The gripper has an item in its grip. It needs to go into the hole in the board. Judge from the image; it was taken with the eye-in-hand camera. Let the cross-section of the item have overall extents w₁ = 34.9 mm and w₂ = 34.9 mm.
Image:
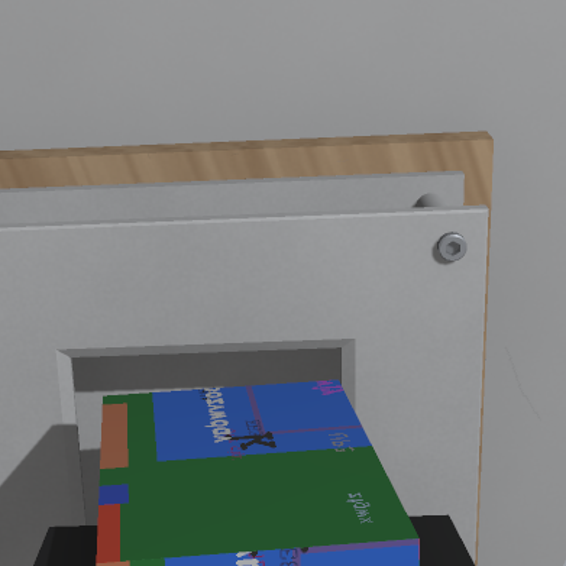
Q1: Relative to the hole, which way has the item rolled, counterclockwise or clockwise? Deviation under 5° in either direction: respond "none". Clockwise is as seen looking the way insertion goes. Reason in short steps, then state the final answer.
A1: Across its leading end, its midline runs from (110, 504) to (340, 487)
Matched to the hole, that would run from (110, 505) to (340, 487)
So it's rolled about 0°
Final answer: none
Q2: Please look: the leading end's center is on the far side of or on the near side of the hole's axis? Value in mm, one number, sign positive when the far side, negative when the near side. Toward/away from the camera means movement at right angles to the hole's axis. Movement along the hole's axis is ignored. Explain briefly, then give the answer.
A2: Leading end at (225, 496), hole at (211, 474)
Gap along the axis ≈ 13.1 mm
Pushed straight in, it lands at (225, 450)
Its miss has a component of 23.7 px to the near side
Scale that way ≈ 5.39 px/mm
Offset = 23.7 / 5.39 = 4.4 mm
Final answer: -4.4
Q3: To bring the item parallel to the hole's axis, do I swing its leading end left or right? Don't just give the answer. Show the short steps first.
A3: Leading end at (225, 496)
10 mm back along its center line: (232, 528)
If it were straight, that would be at (226, 535)
The difference has a component of 5.8 px right
At about 7.02 px/mm, that's 5.8 / 7.02 = 0.8 mm
Its back end leans asin(0.8 / 10) = 5° that way, so its leading end points left
Final answer: right
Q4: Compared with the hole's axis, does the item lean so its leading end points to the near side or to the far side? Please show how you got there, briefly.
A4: If it were straight, the item would be seen about 33° from end-on
It's seen about 27° from end-on
Its back end leans 33 - 27 = 6° to the near side, so its leading end points to the far side
Final answer: far side
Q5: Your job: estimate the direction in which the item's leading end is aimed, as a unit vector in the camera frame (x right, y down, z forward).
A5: [-0.07, -0.22, 0.97]
